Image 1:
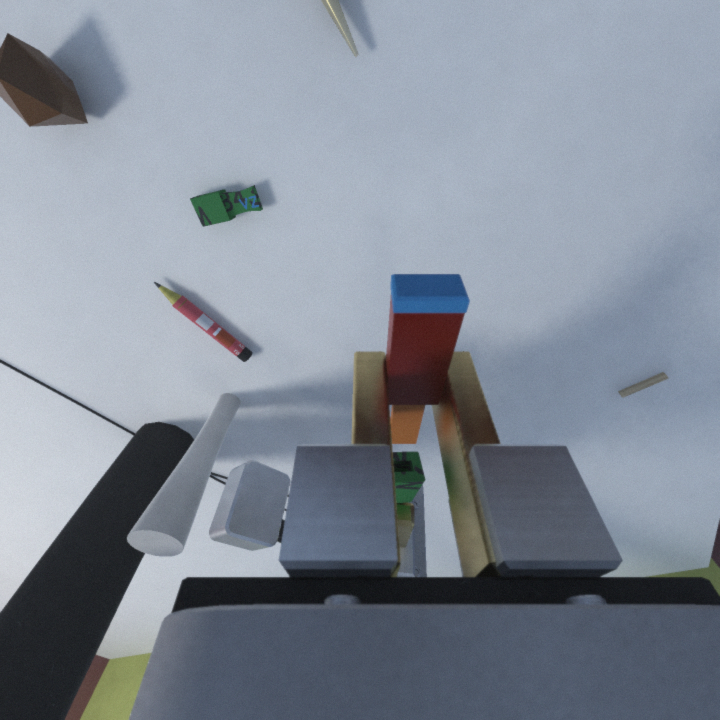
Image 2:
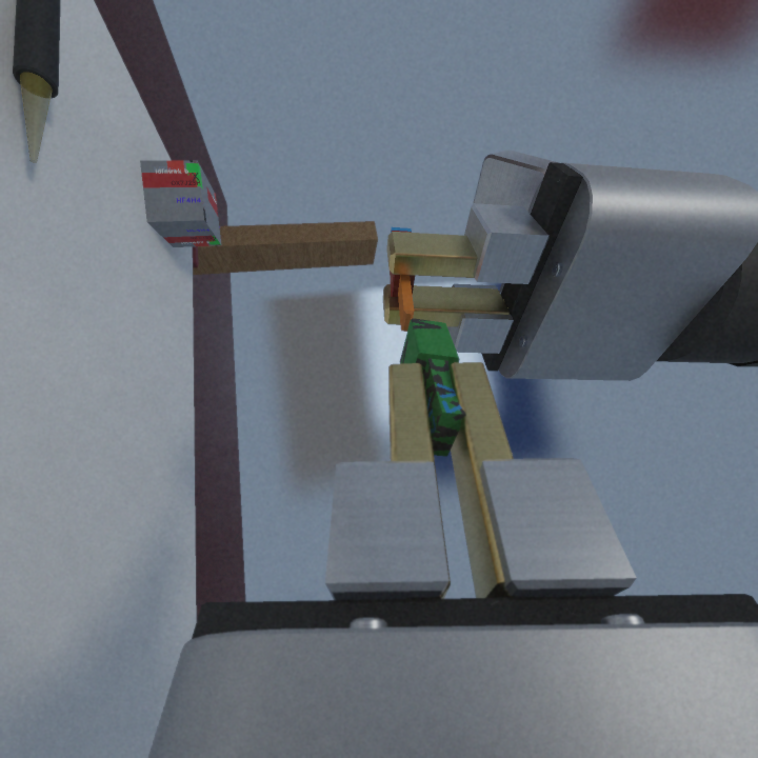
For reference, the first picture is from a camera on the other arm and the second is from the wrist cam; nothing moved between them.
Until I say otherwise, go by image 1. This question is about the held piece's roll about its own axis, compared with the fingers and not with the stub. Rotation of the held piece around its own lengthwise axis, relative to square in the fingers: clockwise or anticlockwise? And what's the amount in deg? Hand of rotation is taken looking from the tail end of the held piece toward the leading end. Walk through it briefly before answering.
Across its leading end, its midline runs from (376, 467) to (422, 465)
Square in the fingers, that would run from (375, 462) to (422, 469)
So it's rolled about 11° clockwise
=> clockwise, 11°
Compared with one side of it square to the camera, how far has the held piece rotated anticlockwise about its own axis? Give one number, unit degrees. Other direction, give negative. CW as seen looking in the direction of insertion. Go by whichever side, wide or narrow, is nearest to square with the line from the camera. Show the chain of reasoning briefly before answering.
Across its leading end, its midline runs from (376, 467) to (422, 465)
Square to the camera, that would run from (378, 454) to (421, 478)
So it's rolled about 34° clockwise
=> -34
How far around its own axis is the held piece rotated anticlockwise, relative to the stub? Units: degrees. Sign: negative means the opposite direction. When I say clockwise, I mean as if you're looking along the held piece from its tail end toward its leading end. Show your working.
Across its leading end, its midline runs from (376, 467) to (422, 465)
Matched to the stub, that would run from (375, 464) to (422, 467)
So it's rolled about 6° clockwise
=> -6
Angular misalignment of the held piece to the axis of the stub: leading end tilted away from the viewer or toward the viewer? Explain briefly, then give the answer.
Leading end at (399, 466)
10 mm back along its center line: (394, 477)
If it were straight, that would be at (397, 477)
The difference has a component of 1.3 px toward the viewer
At about 2.42 px/mm, that's 1.3 / 2.42 = 0.5 mm
Its tail end leans asin(0.5 / 10) = 3° that way, so its leading end points away from the viewer
=> away
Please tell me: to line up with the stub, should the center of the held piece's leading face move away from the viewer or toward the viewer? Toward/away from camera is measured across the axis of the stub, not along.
away
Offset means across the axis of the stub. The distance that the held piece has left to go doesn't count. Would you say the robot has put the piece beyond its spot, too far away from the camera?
No
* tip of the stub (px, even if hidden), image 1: (402, 440)
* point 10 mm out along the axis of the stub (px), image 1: (399, 453)
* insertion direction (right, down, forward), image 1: [0.00, -0.69, -0.73]
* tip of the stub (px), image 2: (407, 322)
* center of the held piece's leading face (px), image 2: (422, 343)
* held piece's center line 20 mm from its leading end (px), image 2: (431, 379)
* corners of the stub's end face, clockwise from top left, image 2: (406, 313), (411, 314), (408, 331), (403, 330)
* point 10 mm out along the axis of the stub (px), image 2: (409, 340)
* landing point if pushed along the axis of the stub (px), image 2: (419, 322)
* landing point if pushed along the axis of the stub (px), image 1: (402, 451)
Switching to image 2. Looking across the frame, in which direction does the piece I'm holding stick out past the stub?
To the right.
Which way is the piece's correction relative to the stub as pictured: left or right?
Left
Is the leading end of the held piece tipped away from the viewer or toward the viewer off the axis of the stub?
away
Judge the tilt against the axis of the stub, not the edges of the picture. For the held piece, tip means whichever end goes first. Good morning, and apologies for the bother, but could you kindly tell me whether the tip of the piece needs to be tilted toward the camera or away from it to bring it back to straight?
Toward
